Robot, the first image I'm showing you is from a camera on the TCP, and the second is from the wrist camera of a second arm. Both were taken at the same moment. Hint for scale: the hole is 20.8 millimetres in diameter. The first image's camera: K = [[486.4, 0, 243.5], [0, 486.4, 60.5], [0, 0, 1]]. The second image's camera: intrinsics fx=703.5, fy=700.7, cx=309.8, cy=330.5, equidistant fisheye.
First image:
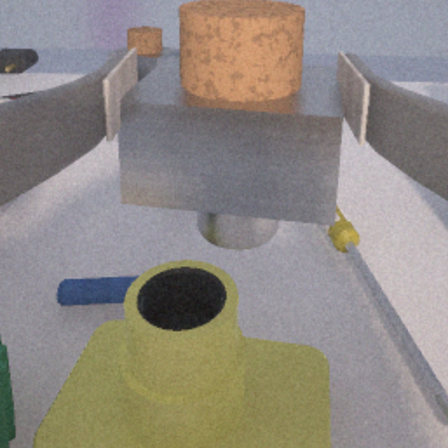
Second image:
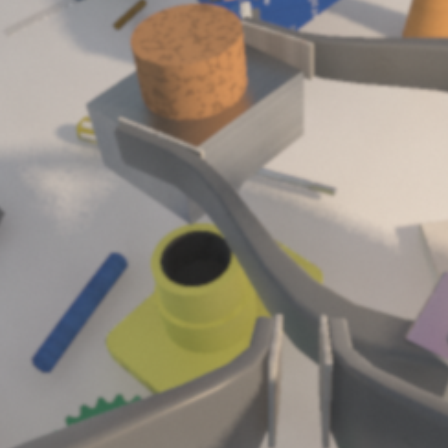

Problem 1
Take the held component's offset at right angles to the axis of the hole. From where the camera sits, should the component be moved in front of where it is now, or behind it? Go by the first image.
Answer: in front
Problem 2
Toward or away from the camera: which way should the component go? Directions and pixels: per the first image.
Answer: Toward the camera
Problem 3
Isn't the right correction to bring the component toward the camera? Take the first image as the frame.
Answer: Yes
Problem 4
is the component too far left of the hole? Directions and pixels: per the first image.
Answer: no
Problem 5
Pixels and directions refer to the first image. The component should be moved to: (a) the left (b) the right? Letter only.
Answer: a
